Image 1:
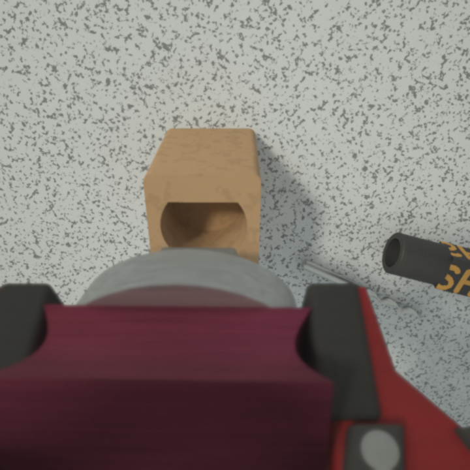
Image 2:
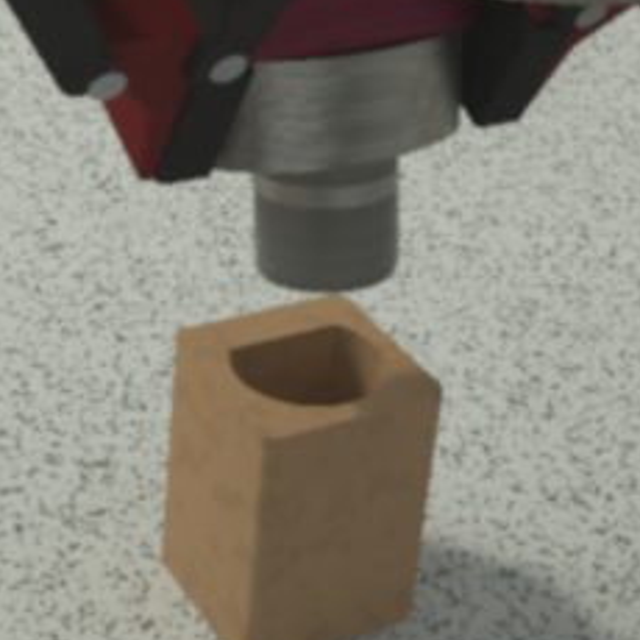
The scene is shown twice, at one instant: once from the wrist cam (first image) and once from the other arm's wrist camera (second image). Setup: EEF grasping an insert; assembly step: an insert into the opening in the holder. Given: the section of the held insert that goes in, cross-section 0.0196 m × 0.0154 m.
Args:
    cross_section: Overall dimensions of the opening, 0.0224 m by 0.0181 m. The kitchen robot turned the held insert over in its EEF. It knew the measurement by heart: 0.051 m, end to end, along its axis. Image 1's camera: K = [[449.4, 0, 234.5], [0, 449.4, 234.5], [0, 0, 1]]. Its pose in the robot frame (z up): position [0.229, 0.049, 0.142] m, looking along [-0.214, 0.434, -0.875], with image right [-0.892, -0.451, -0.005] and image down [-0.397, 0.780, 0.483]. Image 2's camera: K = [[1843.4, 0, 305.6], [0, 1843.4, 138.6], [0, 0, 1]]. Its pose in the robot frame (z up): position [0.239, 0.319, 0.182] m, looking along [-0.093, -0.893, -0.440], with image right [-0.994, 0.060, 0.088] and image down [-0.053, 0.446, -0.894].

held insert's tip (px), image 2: [326, 266]
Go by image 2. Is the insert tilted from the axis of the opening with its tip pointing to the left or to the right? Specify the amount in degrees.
6.0 degrees right
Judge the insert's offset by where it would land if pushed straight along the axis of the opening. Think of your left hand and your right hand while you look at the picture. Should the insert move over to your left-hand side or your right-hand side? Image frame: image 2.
It should move over to the left-hand side.
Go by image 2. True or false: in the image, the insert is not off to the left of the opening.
True
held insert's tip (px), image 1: [199, 269]
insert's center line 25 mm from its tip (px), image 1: [185, 327]
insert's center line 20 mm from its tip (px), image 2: [325, 126]
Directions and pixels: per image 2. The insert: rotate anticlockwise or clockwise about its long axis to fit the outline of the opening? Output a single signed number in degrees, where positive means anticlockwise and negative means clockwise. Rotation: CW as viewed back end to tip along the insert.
0.0
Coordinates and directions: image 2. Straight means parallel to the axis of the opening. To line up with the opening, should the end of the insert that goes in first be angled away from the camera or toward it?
away
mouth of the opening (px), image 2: [308, 361]
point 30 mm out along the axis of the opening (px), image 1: [193, 297]
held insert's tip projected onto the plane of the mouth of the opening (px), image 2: [315, 369]
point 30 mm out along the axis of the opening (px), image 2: [328, 172]
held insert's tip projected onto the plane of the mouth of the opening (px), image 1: [203, 234]
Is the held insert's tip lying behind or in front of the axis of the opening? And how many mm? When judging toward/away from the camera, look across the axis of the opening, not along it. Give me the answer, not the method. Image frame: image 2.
1.8 mm in front
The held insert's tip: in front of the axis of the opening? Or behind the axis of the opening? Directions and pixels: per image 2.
in front
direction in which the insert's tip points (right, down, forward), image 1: [0.02, -0.33, 0.94]
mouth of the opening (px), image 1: [203, 226]
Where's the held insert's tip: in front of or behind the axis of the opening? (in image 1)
behind
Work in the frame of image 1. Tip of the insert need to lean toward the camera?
Yes
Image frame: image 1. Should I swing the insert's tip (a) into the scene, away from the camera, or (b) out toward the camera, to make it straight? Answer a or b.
b
